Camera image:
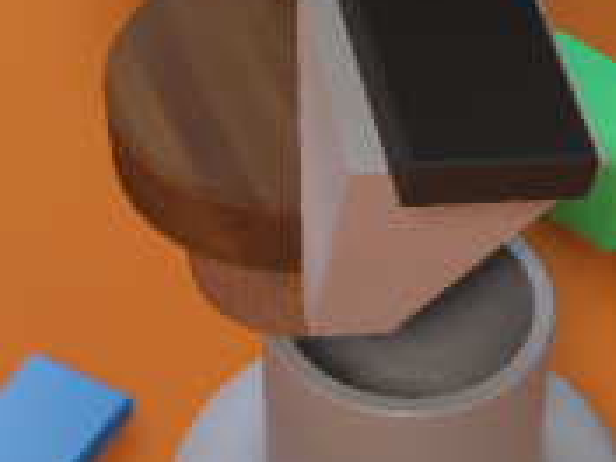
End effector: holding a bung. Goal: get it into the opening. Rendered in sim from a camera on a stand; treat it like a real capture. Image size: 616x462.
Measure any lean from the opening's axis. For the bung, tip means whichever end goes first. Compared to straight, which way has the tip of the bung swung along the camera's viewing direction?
Away from the camera

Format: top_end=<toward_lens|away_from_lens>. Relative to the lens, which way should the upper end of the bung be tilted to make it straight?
top_end=away_from_lens

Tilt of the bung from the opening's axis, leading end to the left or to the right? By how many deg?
1° right

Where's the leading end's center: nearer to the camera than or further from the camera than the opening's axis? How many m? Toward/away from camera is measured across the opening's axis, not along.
0.0067 m further

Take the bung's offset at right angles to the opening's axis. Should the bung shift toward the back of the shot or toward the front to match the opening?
Toward the front
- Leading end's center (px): (300, 250)
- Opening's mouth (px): (408, 299)
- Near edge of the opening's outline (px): (409, 398)
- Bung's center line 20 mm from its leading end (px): (296, 146)
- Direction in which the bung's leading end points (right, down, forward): [-0.01, 0.70, 0.72]
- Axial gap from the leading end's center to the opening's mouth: 0.0020 m
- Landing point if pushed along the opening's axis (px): (300, 260)
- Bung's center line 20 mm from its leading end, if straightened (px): (299, 140)
